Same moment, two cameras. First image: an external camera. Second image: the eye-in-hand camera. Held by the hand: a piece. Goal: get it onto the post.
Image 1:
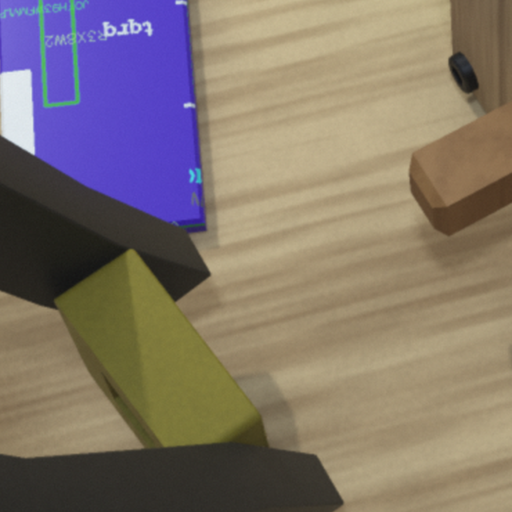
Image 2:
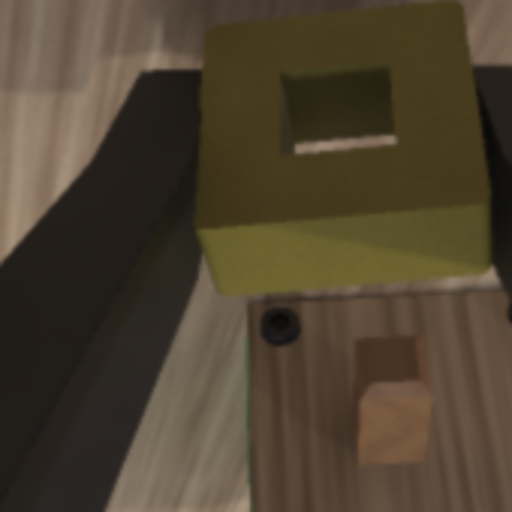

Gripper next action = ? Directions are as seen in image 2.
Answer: Tilt the piece's tail end 7 deg to the right, pivoting on its leading end. Twist it 3 deg anticlockwise, as seen from its tail end. Shift the piece 7 mm to the right. Then slide it straight on.
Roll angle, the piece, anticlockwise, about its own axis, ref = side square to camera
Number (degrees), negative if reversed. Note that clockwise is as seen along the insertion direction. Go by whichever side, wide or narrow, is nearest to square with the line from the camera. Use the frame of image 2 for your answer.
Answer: -6
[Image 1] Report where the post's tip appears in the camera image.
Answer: (421, 200)
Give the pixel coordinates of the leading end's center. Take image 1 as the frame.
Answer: (207, 367)
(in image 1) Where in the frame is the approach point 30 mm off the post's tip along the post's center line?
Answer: (239, 295)
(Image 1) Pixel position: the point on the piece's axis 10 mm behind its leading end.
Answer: (148, 407)
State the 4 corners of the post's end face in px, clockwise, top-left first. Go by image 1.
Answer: (408, 171), (432, 208), (433, 228), (410, 192)
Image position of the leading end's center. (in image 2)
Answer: (348, 179)
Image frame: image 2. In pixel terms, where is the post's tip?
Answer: (393, 360)
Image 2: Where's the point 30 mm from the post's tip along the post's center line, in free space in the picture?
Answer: (403, 230)
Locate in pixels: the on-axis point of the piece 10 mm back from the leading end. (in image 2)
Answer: (338, 123)
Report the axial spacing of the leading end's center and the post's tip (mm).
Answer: 39
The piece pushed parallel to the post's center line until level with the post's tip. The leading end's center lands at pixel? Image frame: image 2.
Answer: (344, 355)
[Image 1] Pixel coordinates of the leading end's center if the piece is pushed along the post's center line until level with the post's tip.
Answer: (445, 240)
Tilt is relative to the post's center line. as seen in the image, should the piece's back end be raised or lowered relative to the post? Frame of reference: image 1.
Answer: it should be raised.
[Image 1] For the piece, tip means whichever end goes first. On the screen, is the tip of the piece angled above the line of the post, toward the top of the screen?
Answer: Yes
